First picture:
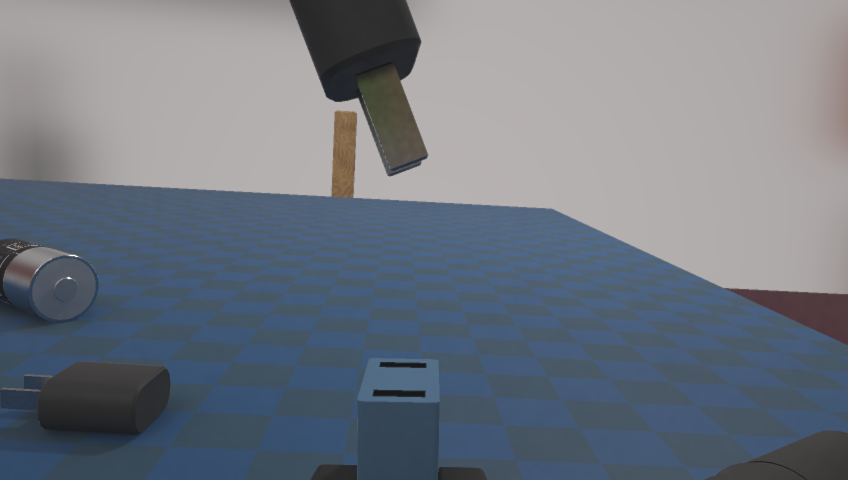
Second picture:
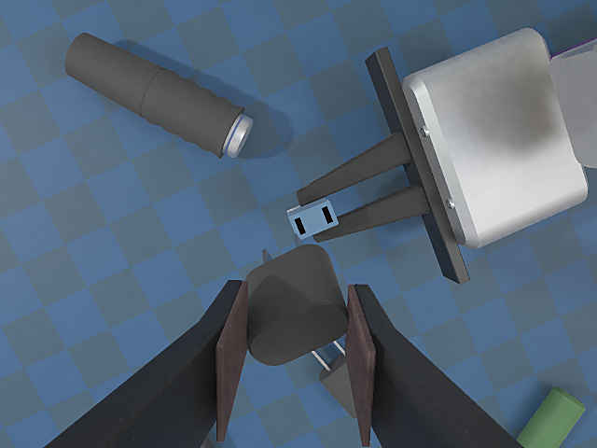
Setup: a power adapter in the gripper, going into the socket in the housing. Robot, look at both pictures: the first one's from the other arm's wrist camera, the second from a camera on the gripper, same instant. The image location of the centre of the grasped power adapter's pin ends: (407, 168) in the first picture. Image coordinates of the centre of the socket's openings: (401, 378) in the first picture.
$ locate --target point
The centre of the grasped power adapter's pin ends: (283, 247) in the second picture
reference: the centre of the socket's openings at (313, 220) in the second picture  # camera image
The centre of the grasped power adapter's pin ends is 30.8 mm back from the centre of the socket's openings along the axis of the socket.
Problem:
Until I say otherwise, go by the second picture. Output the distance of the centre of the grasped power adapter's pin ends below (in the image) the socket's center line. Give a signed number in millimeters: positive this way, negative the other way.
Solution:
+5.7
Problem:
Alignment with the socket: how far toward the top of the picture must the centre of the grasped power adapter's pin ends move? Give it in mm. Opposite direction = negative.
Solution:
+5.7
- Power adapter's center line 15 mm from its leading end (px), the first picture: (374, 82)
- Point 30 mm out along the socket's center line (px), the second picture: (321, 231)
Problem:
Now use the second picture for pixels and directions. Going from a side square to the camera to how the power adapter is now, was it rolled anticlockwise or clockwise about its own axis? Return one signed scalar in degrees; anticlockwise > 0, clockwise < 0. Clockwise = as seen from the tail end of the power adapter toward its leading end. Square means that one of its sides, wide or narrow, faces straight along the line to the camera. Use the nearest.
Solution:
+19
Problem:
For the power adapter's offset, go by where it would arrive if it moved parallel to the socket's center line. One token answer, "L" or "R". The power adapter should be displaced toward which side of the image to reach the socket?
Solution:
R
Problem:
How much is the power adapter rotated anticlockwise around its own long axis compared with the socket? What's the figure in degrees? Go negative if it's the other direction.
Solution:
+7
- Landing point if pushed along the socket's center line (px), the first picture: (405, 348)
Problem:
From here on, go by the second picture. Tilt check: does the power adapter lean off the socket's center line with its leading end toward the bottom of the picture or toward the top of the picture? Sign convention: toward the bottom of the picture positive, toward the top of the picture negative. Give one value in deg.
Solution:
-22
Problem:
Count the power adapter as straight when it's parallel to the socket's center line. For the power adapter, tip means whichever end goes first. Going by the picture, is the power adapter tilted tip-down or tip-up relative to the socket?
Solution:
tip-up
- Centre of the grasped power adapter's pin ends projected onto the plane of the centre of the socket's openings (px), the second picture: (281, 233)
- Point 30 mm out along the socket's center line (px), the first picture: (403, 177)
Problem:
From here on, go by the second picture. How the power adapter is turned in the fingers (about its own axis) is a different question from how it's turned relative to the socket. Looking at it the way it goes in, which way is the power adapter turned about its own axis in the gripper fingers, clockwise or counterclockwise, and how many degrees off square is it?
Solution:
28° counterclockwise
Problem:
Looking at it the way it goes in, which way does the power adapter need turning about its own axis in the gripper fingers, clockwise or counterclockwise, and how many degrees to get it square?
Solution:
28° clockwise
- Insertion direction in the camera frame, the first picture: [-0.02, 0.99, 0.14]
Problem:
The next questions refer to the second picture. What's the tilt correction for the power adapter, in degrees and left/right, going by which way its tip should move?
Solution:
4° right
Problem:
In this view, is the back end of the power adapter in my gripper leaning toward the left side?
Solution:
No
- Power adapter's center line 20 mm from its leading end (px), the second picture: (289, 280)
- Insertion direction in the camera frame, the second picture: [-0.06, -0.14, 0.99]
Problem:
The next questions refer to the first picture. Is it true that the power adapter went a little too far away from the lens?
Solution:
Yes
